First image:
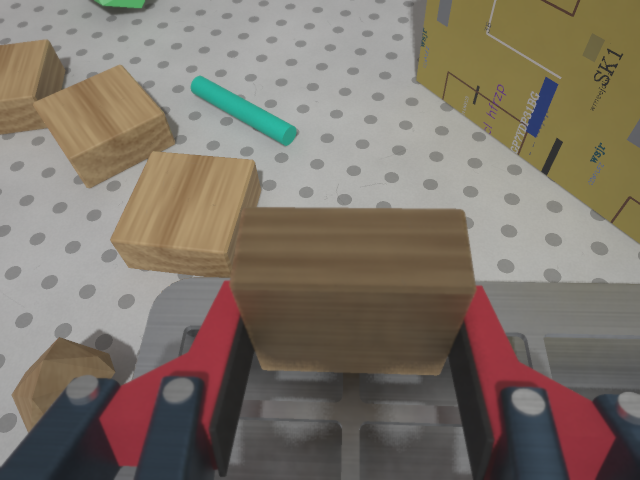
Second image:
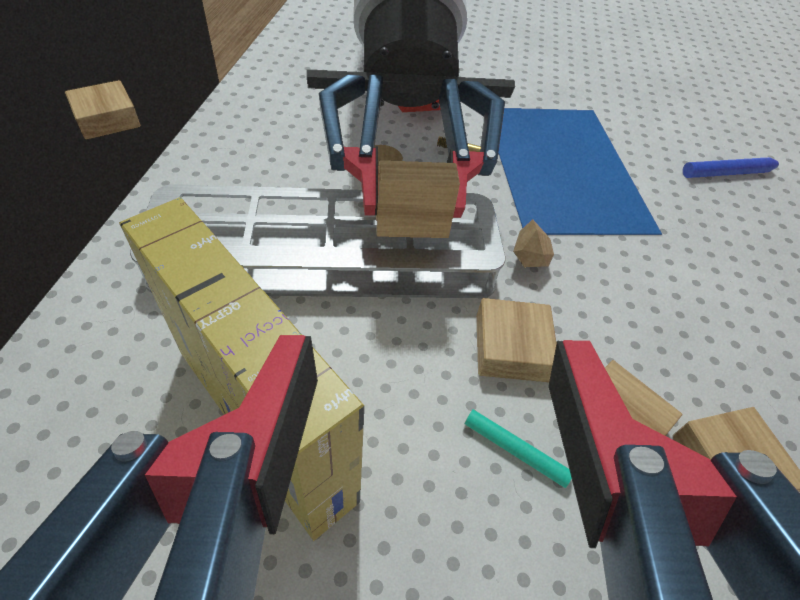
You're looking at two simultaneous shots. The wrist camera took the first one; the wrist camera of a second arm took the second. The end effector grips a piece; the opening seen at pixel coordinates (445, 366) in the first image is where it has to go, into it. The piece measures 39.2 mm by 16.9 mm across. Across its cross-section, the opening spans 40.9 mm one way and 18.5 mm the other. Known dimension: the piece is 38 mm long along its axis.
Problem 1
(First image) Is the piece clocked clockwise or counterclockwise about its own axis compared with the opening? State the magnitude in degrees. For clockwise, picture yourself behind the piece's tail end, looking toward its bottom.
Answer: 0 degrees

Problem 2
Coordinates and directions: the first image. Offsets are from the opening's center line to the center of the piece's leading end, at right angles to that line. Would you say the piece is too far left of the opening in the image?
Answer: Yes

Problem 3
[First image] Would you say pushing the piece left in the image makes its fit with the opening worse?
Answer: Yes

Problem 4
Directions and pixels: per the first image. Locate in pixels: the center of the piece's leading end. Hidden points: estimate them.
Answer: (350, 337)

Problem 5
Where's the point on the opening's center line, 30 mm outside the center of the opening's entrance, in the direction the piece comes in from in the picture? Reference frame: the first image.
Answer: (470, 309)

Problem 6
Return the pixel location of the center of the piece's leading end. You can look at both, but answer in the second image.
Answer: (412, 227)

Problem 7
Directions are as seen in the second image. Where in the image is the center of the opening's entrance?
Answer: (369, 236)

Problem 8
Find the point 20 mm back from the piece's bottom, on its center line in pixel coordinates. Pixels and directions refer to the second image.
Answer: (415, 199)

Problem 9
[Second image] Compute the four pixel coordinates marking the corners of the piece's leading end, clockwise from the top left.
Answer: (377, 216), (444, 218), (447, 238), (377, 236)

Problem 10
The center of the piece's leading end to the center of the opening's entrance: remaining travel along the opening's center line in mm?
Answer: 9.9 mm

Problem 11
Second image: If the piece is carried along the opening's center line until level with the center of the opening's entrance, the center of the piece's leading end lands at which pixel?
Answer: (410, 240)

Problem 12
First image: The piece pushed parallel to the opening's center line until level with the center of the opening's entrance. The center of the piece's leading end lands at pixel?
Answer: (350, 354)
